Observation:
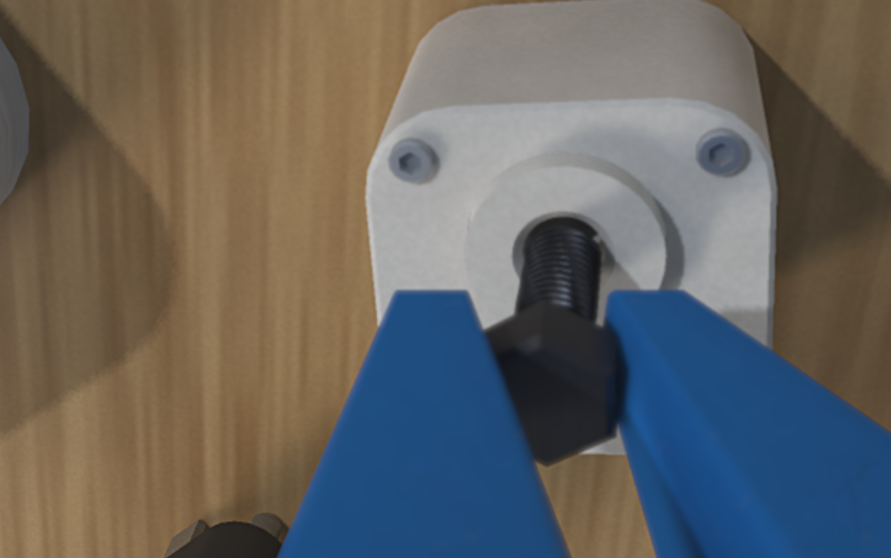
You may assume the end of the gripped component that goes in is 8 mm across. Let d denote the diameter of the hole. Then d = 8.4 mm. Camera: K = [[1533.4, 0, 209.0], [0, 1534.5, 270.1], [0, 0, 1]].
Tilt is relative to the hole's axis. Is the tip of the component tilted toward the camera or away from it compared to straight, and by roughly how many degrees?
Toward the camera, 3°

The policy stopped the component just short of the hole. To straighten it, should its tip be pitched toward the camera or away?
Its tip should be pitched away from the camera.

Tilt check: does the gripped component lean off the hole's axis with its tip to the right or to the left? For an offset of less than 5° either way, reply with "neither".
neither

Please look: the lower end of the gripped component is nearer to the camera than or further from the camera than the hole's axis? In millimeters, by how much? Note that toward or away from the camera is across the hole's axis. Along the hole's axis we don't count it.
Nearer, 0.1 mm

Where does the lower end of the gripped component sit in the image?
(563, 257)

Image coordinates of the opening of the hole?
(563, 257)

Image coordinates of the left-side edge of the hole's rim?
(522, 252)

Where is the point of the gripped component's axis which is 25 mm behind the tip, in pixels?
(545, 391)

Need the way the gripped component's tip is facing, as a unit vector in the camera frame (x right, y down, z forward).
[0.26, -0.49, 0.83]

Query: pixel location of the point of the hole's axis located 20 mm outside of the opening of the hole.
(552, 353)

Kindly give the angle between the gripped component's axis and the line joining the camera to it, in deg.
29°

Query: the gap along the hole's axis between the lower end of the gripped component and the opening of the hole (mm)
0.3 mm

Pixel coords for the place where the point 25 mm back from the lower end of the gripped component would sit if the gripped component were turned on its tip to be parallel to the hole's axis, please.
(549, 381)
